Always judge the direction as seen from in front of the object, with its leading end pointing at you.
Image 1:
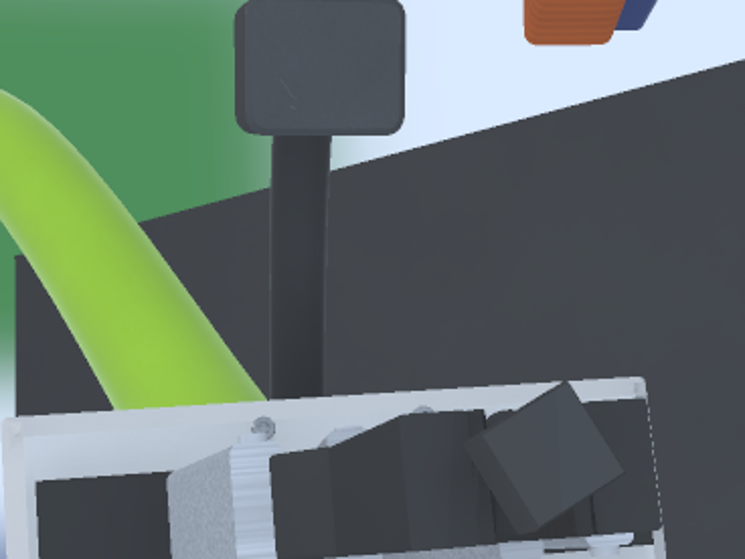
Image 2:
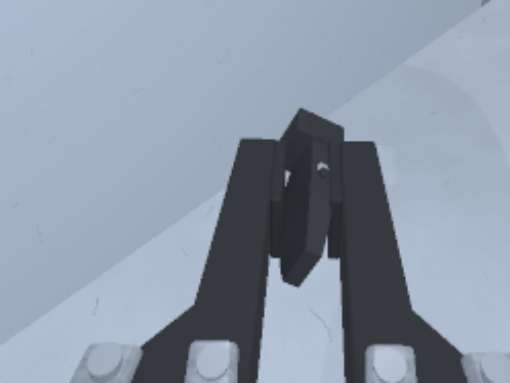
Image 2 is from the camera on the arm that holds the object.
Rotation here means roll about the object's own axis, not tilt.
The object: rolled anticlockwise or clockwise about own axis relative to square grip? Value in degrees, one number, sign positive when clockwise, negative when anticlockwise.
-26
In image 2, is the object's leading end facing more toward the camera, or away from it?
Away
